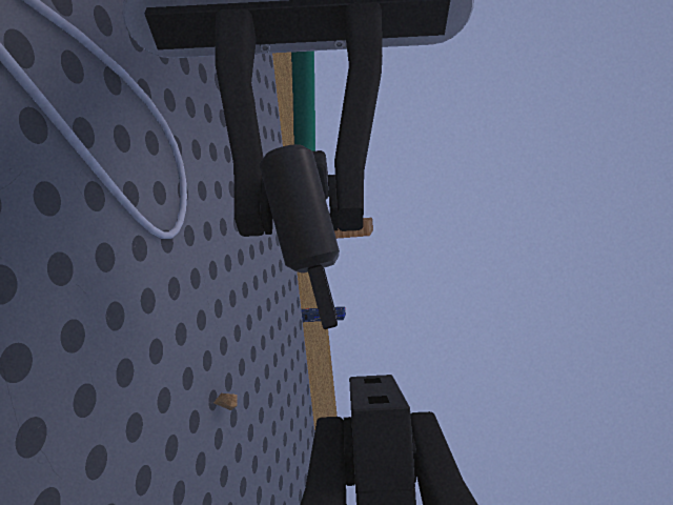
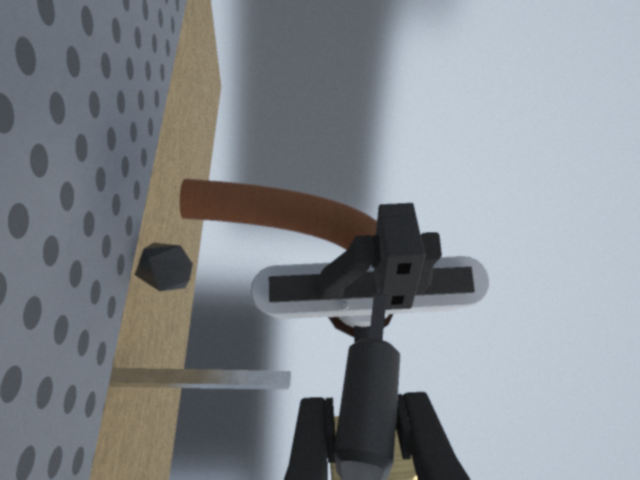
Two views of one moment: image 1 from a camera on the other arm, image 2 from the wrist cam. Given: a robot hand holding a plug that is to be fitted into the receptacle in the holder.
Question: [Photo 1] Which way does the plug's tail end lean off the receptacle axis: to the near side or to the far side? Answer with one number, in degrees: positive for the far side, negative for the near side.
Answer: -1
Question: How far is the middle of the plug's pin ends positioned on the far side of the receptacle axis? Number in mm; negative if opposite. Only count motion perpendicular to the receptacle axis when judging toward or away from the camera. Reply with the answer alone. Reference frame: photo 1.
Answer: +10
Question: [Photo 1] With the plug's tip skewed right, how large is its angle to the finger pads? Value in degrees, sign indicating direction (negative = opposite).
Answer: +12
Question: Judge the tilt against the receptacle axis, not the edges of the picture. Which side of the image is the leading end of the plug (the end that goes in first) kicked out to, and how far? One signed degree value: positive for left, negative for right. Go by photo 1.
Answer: -12°
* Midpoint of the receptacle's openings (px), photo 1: (375, 389)
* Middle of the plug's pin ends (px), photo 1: (331, 323)
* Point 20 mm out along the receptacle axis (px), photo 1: (370, 313)
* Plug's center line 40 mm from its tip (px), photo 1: (296, 191)
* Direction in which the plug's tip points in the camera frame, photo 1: [0.26, 0.96, -0.06]
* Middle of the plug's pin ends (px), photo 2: (378, 315)
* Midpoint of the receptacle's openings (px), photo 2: (400, 285)
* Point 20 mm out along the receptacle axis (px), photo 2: (409, 334)
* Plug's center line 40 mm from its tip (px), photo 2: (364, 443)
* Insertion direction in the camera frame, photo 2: [-0.03, -0.79, 0.62]
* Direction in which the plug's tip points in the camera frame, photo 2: [0.17, -0.79, 0.59]
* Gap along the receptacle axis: 17 mm
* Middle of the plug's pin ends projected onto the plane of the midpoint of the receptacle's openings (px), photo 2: (372, 272)
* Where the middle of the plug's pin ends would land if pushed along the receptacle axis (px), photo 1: (334, 383)
